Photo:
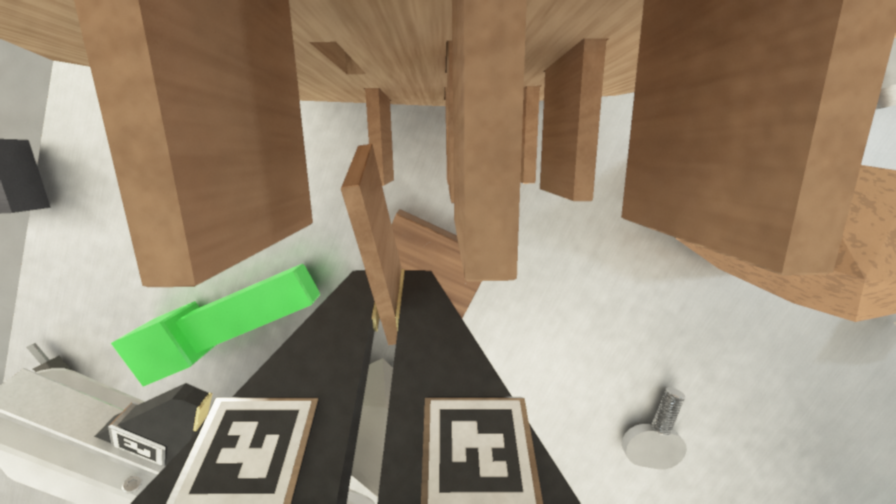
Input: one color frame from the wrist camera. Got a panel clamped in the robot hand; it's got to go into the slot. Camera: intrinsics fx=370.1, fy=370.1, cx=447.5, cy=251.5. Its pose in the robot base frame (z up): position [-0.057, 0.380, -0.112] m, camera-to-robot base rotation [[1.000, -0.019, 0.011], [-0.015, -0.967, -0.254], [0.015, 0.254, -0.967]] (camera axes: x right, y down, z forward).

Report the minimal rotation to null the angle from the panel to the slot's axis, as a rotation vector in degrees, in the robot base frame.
[-20, 0, -6]
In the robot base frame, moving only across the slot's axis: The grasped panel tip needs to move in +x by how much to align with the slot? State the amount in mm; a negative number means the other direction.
-0.9
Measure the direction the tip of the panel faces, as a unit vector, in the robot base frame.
[-0.11, 0.93, 0.34]
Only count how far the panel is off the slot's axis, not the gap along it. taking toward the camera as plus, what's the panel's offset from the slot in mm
-1.8 mm
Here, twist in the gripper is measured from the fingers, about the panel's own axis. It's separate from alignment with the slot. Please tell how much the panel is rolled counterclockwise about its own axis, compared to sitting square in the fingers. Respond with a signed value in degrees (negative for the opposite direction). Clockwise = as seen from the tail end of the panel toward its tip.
-3.2
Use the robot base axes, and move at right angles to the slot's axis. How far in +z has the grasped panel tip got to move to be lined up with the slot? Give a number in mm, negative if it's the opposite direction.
2.1
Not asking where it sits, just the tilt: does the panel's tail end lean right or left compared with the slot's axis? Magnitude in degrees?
10.3° right
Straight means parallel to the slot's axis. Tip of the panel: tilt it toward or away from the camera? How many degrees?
Away, 18.4°
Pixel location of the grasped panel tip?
[358, 162]
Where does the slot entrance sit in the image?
[342, 60]
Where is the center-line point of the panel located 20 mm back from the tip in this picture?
[381, 249]
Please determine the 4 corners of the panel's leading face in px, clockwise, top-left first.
[357, 145], [372, 143], [359, 185], [339, 187]
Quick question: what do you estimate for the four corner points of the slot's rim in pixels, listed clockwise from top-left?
[308, 42], [336, 41], [366, 74], [346, 74]
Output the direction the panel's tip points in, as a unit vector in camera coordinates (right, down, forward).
[-0.11, -0.81, -0.57]
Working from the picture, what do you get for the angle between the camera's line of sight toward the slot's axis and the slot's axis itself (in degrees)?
77.6
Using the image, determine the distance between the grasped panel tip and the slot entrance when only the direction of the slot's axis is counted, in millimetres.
17.1
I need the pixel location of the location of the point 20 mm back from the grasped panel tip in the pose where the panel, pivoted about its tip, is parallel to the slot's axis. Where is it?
[365, 264]
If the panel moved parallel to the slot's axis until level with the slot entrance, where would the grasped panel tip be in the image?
[350, 63]
